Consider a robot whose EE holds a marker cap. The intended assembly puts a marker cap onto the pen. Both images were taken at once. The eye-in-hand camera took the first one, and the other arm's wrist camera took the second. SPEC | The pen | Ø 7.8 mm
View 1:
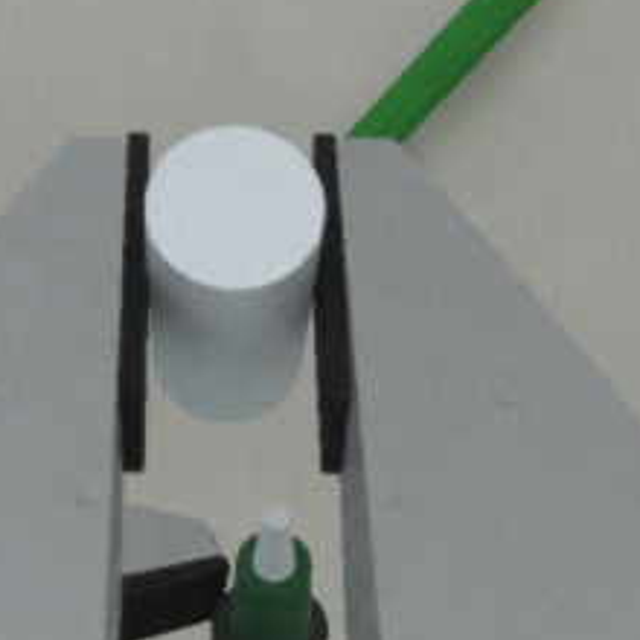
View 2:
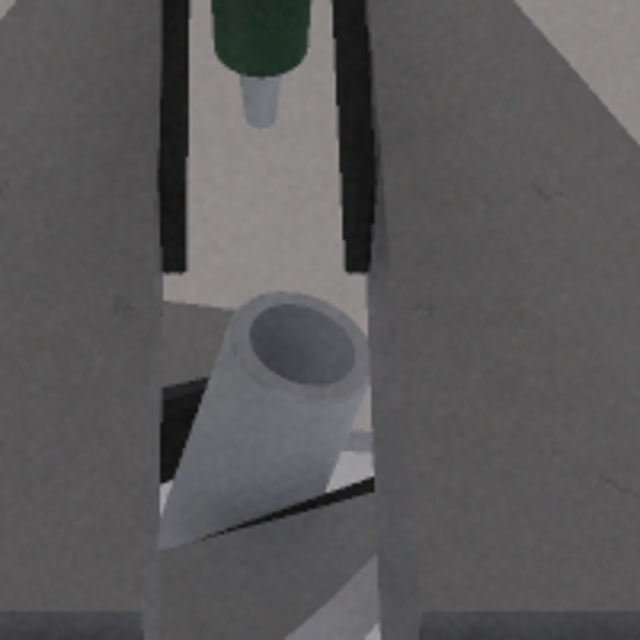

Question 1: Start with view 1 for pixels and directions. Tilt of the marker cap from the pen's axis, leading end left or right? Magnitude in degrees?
left, 1 degree
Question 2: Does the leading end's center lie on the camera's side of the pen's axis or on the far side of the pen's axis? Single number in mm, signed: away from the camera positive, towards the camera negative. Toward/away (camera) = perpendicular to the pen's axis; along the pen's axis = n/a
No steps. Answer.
+1.6
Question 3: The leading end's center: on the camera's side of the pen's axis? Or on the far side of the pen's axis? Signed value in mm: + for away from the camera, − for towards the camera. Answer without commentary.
+1.6
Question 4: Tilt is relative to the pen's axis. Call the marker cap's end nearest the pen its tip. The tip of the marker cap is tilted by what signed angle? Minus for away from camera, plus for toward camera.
-16°
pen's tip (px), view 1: [276, 518]
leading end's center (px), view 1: [227, 351]
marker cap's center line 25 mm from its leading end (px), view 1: [233, 225]
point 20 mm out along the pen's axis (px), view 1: [285, 387]
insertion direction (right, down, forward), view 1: [0.00, 0.66, 0.75]
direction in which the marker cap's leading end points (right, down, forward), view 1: [0.01, 0.43, 0.90]
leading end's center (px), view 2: [302, 344]
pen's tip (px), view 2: [260, 117]
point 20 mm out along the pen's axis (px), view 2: [260, 289]
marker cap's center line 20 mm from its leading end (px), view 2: [241, 505]
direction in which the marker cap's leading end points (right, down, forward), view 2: [0.25, -0.80, -0.55]
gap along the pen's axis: 22.4 mm
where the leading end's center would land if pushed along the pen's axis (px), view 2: [307, 153]
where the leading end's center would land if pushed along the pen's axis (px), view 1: [222, 500]
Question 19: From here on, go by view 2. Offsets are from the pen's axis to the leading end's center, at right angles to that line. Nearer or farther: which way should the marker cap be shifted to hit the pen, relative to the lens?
Farther
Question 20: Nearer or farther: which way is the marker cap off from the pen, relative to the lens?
Nearer
